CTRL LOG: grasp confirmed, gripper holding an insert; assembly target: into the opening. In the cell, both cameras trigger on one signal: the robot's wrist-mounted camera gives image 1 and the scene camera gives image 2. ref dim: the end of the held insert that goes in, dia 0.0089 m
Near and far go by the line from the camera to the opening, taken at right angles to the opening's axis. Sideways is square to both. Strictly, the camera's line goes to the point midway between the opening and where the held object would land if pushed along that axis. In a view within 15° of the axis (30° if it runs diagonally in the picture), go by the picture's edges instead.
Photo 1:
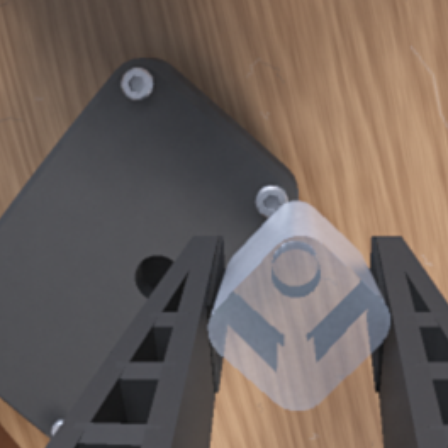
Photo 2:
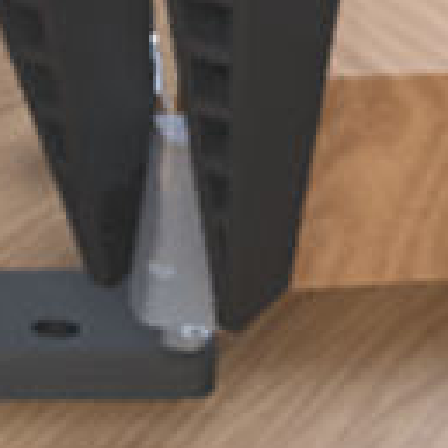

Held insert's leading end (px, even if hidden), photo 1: [295, 263]
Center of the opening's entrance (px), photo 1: [158, 278]
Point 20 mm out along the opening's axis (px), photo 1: [137, 311]
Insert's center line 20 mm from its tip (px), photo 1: [296, 287]
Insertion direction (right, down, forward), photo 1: [0.00, -0.29, 0.96]
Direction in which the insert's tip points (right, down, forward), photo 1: [-0.02, -0.23, 0.97]
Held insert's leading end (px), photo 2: [180, 342]
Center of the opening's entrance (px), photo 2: [56, 328]
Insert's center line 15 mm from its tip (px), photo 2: [191, 270]
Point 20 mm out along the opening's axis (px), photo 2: [62, 234]
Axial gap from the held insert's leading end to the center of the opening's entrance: 4.2 mm
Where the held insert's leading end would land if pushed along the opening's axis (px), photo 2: [178, 362]
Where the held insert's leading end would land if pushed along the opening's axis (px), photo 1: [295, 257]
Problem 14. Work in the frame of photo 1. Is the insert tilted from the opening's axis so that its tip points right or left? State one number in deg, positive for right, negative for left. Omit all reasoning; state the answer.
0
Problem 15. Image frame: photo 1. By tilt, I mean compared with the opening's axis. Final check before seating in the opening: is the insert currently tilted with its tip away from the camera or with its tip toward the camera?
It is tilted with its tip 4° away from the camera.
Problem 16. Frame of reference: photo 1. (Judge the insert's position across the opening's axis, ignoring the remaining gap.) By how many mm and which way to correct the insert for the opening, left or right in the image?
24.1 mm left
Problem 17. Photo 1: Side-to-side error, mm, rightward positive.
24.1 mm
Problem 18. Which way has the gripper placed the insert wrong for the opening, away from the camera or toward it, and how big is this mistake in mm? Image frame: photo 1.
Toward the camera, 13.8 mm.
